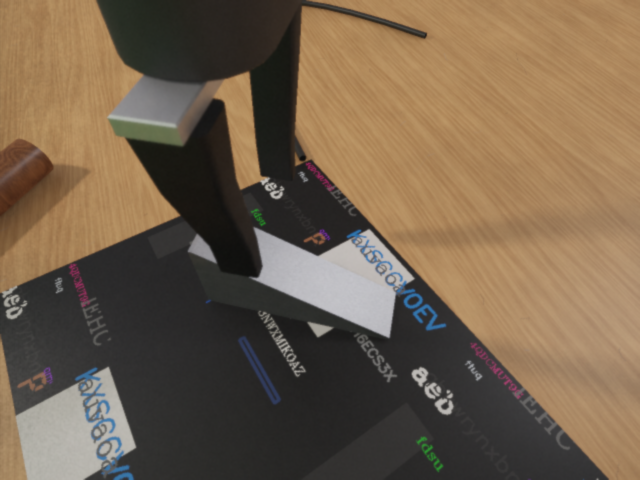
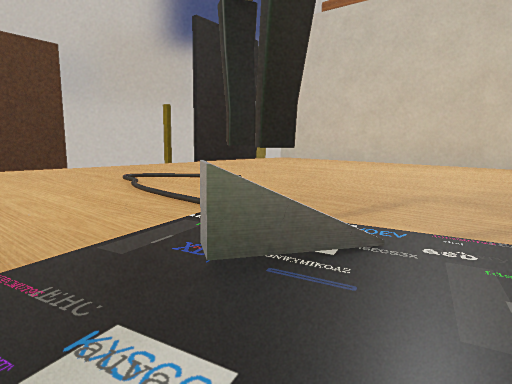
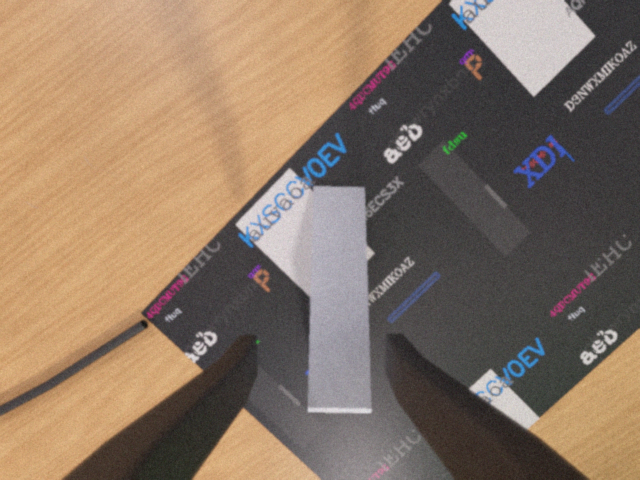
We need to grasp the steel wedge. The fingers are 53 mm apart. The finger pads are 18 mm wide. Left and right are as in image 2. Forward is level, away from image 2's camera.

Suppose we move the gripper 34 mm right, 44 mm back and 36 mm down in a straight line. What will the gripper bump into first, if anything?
The steel wedge
